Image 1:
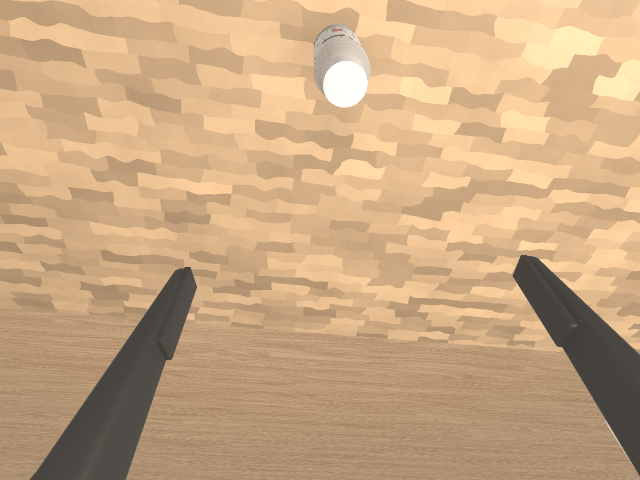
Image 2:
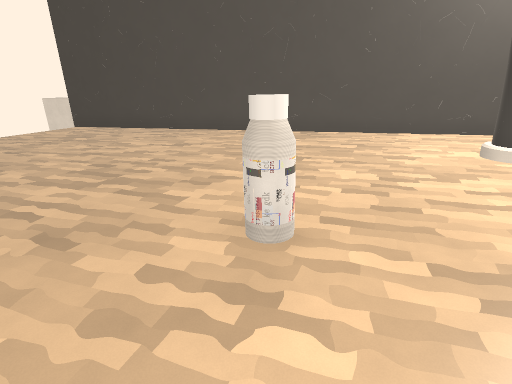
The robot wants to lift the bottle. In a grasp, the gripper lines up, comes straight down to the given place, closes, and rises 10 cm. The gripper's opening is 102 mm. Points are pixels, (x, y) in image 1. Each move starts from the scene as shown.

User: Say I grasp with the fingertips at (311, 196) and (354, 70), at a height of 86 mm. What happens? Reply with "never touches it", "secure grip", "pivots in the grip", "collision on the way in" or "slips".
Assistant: collision on the way in

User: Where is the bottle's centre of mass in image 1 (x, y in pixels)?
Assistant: (339, 63)

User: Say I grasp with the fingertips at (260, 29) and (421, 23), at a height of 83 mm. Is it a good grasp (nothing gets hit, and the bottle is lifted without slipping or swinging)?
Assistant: No
